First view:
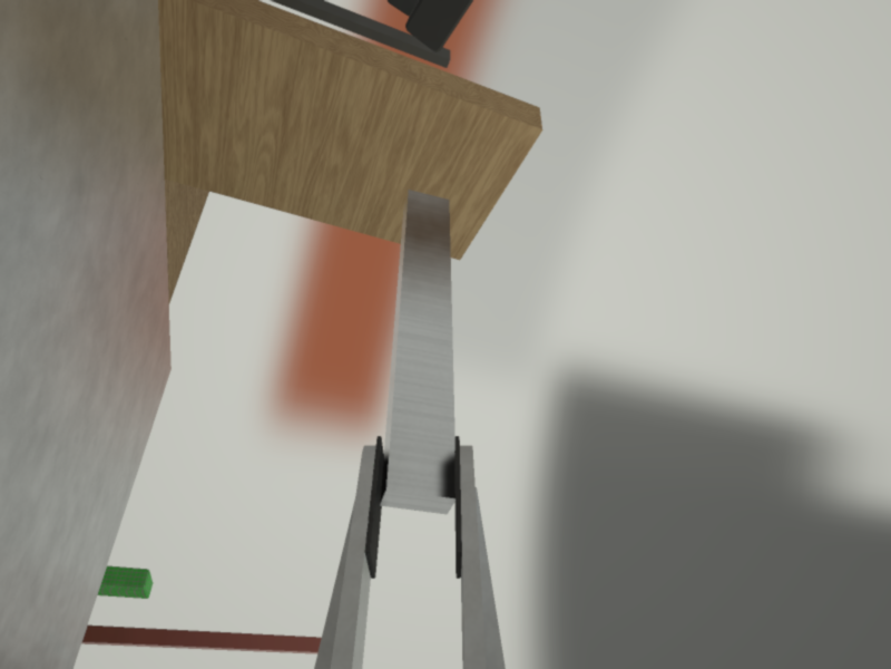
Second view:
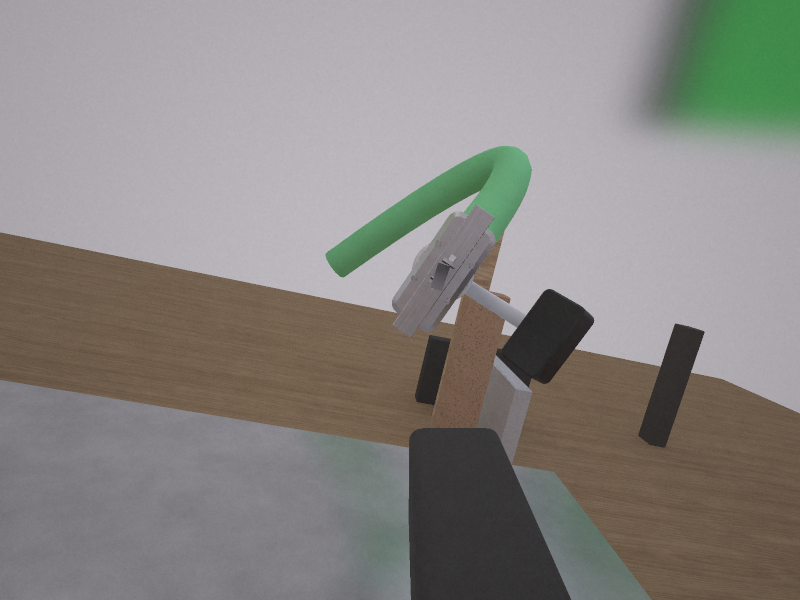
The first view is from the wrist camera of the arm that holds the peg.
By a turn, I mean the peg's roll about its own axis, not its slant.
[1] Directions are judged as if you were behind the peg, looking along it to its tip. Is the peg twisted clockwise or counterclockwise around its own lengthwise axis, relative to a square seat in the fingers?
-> clockwise
